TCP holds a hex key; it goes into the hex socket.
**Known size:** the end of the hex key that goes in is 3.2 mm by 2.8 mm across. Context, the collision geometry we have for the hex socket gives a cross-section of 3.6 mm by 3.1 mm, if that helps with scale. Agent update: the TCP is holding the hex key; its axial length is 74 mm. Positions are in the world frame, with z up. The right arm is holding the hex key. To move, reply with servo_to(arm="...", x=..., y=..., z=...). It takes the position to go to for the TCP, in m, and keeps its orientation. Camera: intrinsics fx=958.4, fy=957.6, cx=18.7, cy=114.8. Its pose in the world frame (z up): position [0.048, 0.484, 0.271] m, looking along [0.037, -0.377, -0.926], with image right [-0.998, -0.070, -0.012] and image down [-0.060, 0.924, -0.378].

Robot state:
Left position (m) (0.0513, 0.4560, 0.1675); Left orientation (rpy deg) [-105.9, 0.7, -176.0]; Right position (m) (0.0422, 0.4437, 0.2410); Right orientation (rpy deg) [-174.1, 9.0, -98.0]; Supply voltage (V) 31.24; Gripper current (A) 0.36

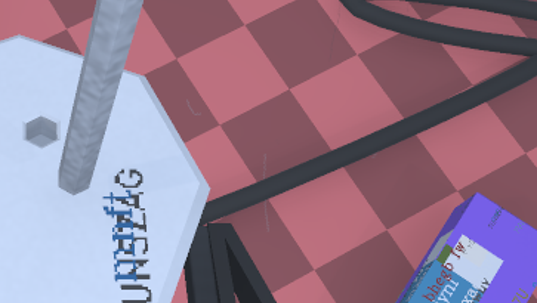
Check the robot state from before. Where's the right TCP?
(0.0422, 0.4437, 0.2410)
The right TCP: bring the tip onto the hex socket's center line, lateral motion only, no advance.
servo_to(arm="right", x=0.0455, y=0.4369, z=0.2399)
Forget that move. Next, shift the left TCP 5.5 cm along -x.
servo_to(arm="left", x=-0.0037, y=0.4560, z=0.1675)
